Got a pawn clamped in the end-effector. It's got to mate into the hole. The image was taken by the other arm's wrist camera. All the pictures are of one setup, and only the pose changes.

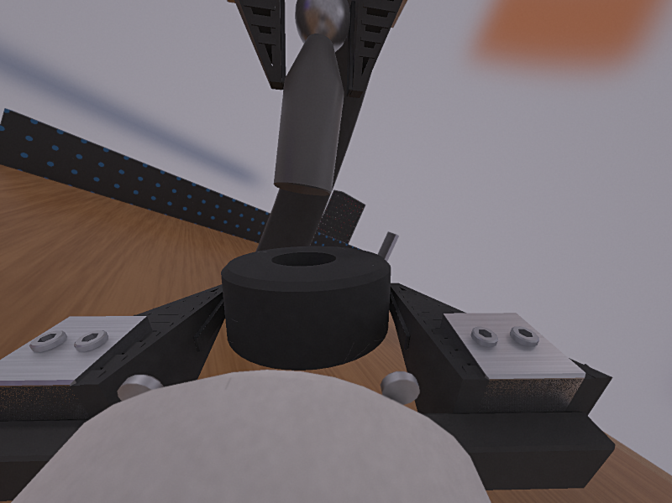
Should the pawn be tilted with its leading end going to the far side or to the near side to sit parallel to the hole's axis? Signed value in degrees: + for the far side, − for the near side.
4
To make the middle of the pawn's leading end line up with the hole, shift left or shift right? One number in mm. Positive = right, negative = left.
-0.1
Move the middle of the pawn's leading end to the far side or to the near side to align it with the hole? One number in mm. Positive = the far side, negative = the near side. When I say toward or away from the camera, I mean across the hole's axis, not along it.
-10.9
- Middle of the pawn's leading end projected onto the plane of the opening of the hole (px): (304, 252)
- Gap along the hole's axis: 24.2 mm

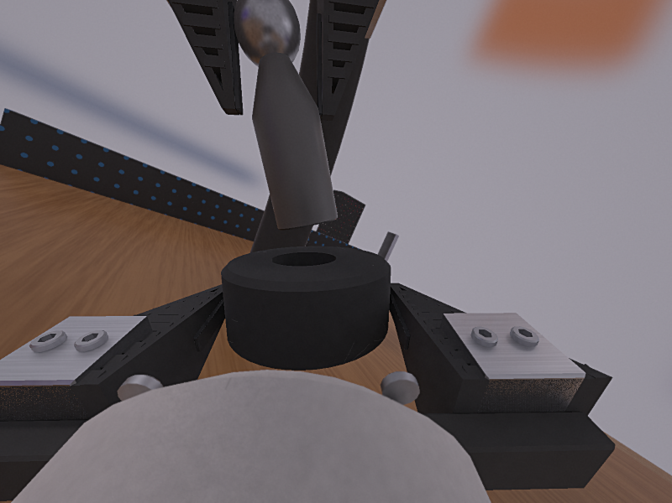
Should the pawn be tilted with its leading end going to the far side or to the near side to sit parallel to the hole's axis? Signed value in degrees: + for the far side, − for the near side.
-1
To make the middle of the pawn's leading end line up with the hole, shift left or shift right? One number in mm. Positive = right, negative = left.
-1.8
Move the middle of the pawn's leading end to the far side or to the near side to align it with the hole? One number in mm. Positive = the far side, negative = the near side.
-4.0
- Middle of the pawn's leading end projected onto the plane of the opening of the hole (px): (309, 255)
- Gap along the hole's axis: 11.9 mm

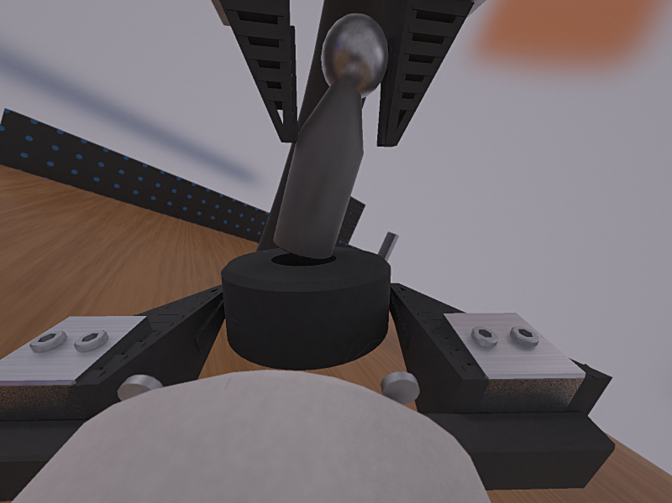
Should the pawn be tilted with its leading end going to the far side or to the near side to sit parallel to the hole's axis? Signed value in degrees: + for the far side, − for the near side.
-8
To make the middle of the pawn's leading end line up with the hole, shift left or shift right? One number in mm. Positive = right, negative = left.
0.3
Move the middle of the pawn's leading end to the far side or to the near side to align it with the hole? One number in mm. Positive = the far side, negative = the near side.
-3.3
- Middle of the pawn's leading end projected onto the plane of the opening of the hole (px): (303, 256)
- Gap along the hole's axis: 3.4 mm
